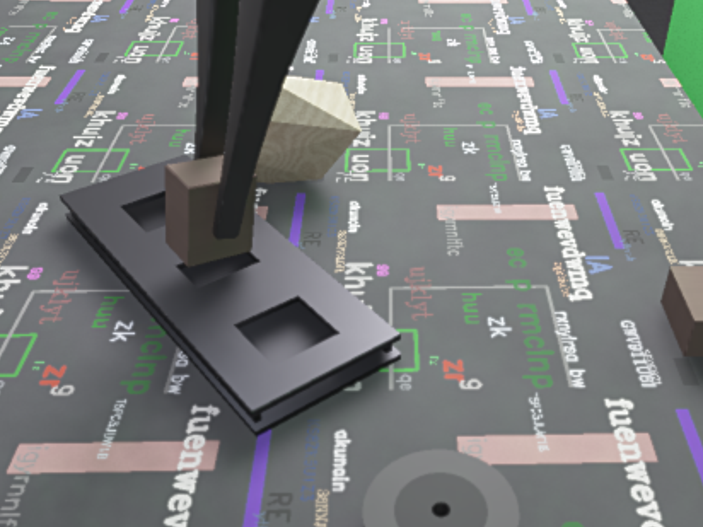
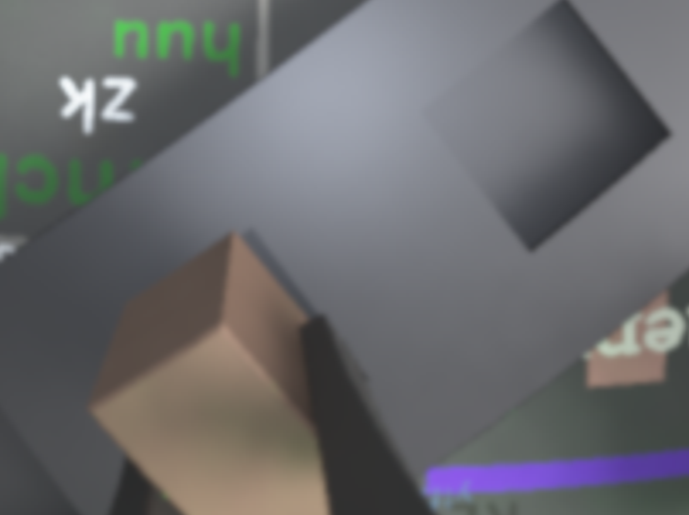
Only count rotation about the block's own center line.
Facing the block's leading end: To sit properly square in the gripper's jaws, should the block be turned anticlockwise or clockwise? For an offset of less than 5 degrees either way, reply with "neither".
anticlockwise

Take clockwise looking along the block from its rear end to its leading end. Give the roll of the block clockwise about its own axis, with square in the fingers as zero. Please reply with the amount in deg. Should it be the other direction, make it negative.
-7

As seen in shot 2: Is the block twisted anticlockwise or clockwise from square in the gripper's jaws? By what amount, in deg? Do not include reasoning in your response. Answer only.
anticlockwise, 7 degrees
